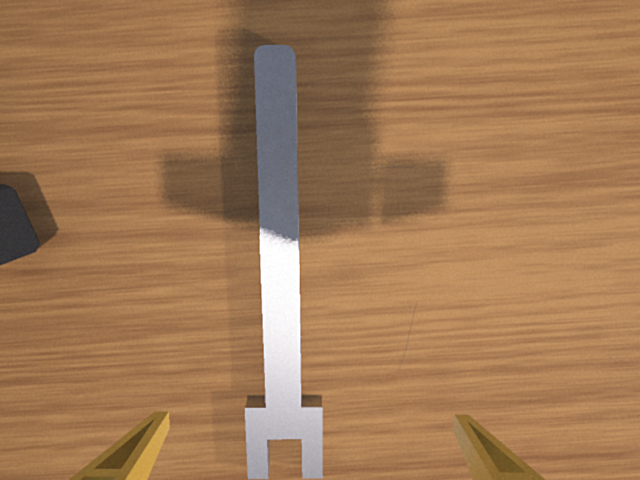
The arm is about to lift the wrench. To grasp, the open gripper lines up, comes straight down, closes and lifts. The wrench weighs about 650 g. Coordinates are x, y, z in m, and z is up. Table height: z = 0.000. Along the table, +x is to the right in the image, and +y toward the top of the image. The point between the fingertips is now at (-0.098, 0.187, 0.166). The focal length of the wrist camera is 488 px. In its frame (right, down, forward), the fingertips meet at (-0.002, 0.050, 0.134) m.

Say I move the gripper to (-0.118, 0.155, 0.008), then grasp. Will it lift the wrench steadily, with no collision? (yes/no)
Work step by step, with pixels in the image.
Open fingertips: (215, 317) and (344, 319)
Their height above the table: 0.008 m
Way in: clear.
The fingers overlap it by 0.005 m from their tips.
Width at the pads: 0.021 m
Once gripped, the pads press on it head-on.
Weight: about 650 g
Center of mass: (281, 299), 0.012 m horizontally from the middle of where it's gripped
The pads can hold that.
Answer: yes
